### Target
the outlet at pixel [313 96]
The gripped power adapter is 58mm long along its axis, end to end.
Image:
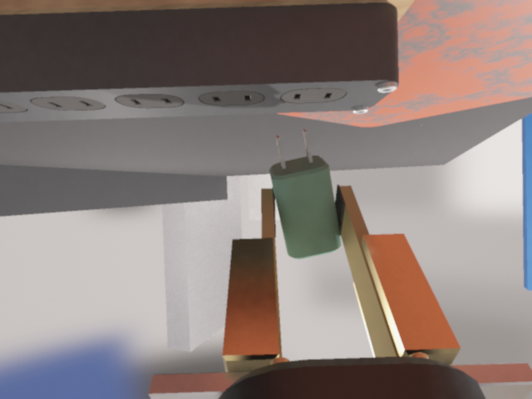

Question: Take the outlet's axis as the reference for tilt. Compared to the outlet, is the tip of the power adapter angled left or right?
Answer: Left.
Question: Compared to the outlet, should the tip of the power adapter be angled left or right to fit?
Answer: Right.
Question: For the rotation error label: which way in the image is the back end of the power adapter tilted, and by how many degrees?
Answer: Right, 8°
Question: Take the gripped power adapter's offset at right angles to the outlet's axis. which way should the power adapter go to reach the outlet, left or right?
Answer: right
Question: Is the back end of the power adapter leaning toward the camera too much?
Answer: No
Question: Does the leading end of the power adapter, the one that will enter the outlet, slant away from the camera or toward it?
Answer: toward
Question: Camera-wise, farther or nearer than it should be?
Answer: Farther
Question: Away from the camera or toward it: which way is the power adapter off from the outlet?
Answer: away
